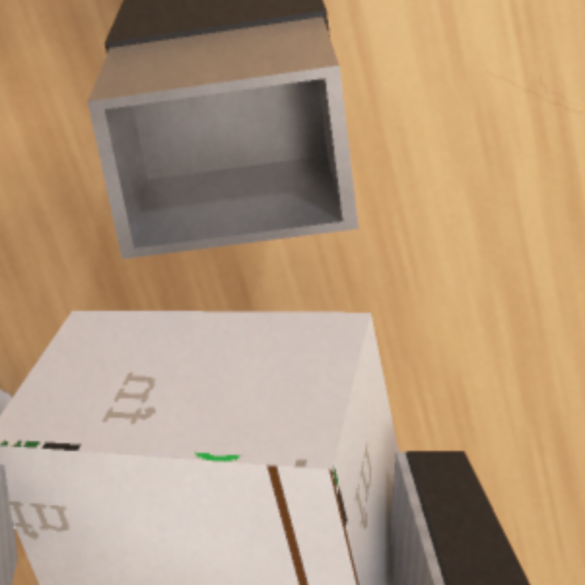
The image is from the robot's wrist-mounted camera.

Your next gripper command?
Tilt the held box lid's back end 16° to the right and 6° nearer to the camera, pivoting on its leading end. Roll it 4° clockwise, as seen from its back end. Shift the held box lid 2 mm to the left and 24 mm nearer to the camera. Then guide it straight on.

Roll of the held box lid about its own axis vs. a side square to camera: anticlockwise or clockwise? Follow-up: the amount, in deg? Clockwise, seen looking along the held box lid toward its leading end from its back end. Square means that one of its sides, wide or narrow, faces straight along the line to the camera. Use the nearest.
Anticlockwise, 28°

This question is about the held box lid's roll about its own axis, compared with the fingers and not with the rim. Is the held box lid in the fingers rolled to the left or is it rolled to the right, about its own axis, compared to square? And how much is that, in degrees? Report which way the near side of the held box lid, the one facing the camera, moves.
Left, 14°
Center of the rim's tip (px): (225, 166)
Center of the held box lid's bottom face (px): (238, 404)
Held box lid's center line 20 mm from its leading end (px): (184, 543)
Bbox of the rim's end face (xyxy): [87, 65, 358, 259]
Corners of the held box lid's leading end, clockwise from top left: (73, 309), (371, 310), (409, 502), (132, 479)
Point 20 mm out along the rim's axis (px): (224, 244)
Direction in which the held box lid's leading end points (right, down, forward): [0.31, -0.43, 0.85]
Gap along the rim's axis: 17 mm
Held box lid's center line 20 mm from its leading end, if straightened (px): (240, 535)
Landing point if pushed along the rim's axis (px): (238, 324)
